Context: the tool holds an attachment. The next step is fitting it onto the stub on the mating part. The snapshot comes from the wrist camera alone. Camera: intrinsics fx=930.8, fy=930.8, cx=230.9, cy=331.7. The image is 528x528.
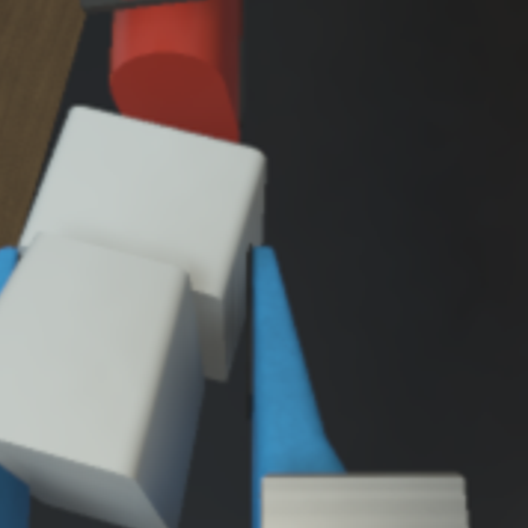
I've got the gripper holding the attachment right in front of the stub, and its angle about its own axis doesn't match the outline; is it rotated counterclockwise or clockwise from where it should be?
It's rotated 9° clockwise from where it should be.
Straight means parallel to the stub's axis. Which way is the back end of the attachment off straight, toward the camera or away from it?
Away from the camera, by 4°.
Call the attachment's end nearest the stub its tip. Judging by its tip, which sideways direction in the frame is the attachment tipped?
Right
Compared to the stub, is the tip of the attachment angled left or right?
Right.
